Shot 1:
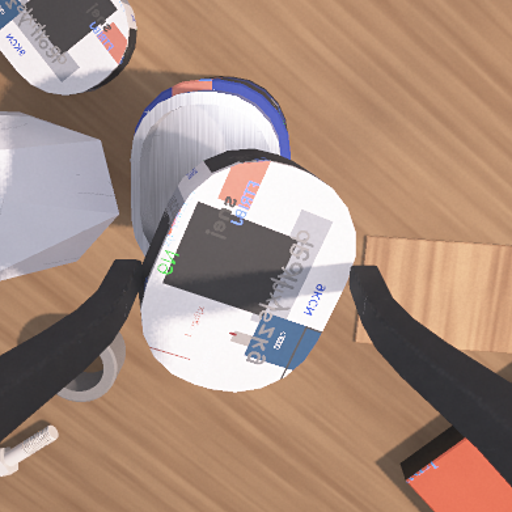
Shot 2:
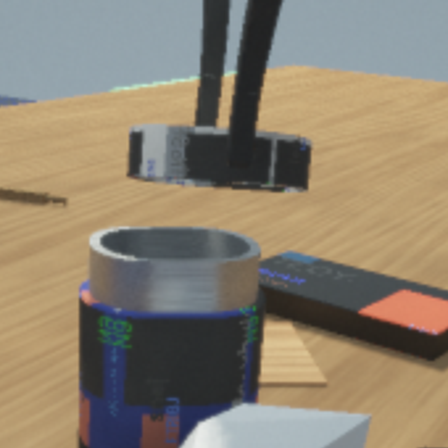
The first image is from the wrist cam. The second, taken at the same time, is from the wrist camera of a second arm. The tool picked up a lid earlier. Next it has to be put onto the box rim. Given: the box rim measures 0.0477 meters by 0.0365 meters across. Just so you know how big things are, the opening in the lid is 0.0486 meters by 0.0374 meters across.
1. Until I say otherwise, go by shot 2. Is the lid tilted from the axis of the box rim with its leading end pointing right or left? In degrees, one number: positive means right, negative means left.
-1
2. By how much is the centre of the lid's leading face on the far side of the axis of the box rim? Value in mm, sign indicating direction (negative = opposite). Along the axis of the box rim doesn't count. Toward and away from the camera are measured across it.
11.2
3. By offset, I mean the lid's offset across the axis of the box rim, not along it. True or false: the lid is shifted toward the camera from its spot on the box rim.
False
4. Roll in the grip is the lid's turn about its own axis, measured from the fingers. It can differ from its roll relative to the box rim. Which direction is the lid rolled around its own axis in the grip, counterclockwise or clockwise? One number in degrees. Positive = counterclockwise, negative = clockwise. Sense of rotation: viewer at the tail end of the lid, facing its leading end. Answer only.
-23
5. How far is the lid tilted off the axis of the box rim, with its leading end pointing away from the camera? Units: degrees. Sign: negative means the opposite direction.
-14
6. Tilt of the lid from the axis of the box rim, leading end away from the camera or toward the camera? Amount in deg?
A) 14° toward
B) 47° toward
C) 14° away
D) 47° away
A
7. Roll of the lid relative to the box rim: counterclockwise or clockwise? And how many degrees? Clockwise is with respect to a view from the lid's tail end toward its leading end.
clockwise, 22°
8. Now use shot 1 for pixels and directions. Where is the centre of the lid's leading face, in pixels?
(238, 259)
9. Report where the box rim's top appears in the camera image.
(205, 191)
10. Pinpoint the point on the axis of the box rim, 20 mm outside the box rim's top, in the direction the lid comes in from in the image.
(195, 207)
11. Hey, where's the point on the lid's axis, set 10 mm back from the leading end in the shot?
(246, 275)
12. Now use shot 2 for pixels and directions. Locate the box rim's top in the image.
(175, 243)
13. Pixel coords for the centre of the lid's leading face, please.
(217, 185)
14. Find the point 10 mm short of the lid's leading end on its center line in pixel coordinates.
(220, 149)
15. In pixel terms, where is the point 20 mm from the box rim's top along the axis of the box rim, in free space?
(178, 171)
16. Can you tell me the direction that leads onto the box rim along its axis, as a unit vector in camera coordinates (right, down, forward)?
[-0.06, 0.91, 0.40]
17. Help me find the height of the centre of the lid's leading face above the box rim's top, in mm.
14.5 mm
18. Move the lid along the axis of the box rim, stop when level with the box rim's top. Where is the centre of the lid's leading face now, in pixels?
(214, 234)
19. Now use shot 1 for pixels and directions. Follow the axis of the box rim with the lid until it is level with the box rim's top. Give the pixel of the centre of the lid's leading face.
(241, 243)
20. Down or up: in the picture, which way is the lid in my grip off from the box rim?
down
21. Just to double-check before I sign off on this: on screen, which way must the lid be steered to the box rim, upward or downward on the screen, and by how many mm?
Upward, 13.2 mm
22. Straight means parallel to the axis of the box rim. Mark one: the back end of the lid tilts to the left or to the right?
right
